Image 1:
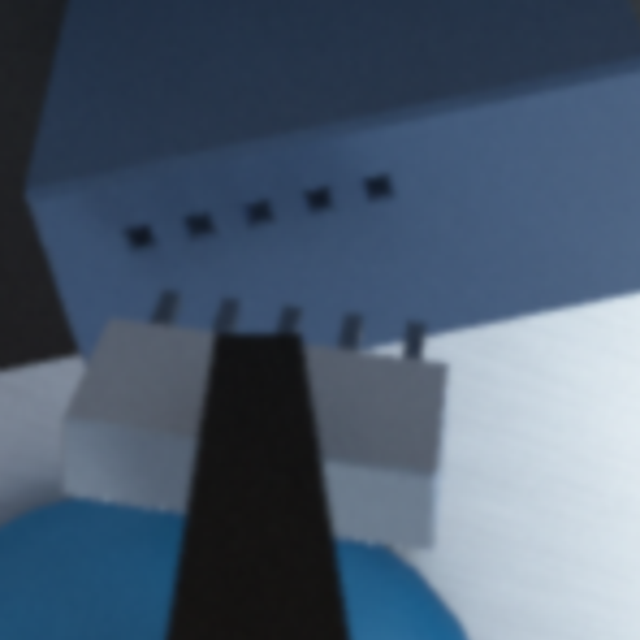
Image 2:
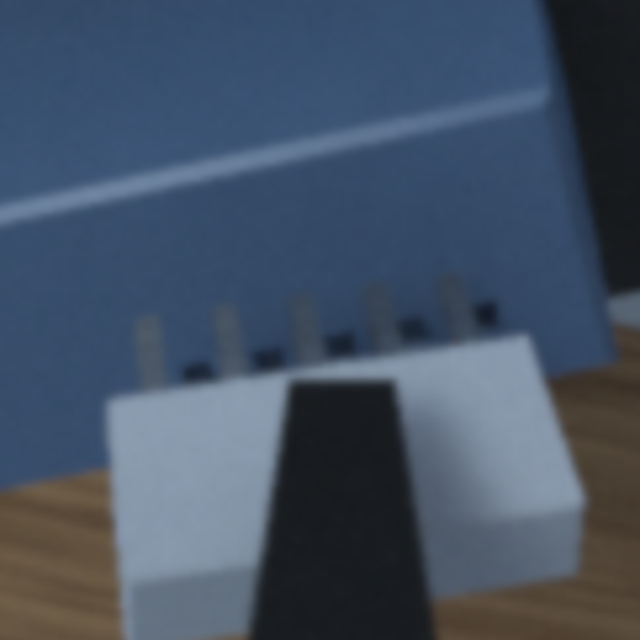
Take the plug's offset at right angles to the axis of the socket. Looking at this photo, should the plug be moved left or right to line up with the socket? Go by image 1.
It should be moved left.

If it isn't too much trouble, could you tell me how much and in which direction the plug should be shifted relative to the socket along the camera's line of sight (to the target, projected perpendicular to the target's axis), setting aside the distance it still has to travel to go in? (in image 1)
7 mm toward the camera

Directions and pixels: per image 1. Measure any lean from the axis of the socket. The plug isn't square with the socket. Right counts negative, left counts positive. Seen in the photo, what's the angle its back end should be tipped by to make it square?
-10.8°

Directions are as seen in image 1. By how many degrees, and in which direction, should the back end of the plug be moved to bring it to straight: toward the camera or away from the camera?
7.6°, away from the camera

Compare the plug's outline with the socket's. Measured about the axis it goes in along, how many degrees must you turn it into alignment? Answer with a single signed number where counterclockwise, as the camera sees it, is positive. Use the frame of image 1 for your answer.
+14.0 degrees
